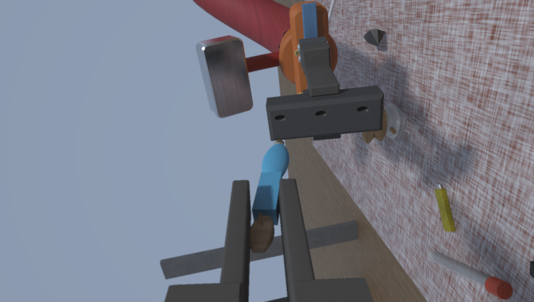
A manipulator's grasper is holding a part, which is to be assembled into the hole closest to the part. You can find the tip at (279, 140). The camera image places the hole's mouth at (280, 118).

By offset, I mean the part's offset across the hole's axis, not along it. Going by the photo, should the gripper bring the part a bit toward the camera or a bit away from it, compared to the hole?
A bit toward the camera, 5.0 mm.
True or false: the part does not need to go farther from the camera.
True
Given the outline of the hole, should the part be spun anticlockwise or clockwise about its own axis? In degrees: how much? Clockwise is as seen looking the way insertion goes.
Can't tell exactly from this view: somewhere between 23.0 degrees clockwise and 5.0 degrees anticlockwise. I'd look again from closer, or from another side.
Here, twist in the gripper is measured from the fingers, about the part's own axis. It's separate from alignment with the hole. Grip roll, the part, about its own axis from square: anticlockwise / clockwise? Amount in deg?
Can't tell exactly from this view: somewhere between 12.0 degrees clockwise and 15.0 degrees anticlockwise. I'd look again from closer, or from another side.
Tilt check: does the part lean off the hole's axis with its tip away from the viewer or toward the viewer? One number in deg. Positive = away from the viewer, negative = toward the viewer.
-1.0
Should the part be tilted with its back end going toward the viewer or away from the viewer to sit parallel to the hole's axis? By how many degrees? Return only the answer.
1.0 degrees toward
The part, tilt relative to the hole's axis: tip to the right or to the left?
right
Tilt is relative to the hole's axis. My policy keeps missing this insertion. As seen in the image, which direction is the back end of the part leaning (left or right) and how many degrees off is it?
Left, 4.6 degrees
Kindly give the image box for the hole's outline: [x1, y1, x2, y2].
[274, 115, 285, 120]
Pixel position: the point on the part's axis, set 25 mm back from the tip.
(274, 167)
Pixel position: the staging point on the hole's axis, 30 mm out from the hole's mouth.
(279, 144)
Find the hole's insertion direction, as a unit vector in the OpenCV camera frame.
[0.04, -0.48, 0.87]
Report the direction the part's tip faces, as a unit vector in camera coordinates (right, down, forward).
[0.13, -0.50, 0.86]
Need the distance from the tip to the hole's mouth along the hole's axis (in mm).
16.2
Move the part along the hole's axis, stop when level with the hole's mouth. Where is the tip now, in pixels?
(280, 126)
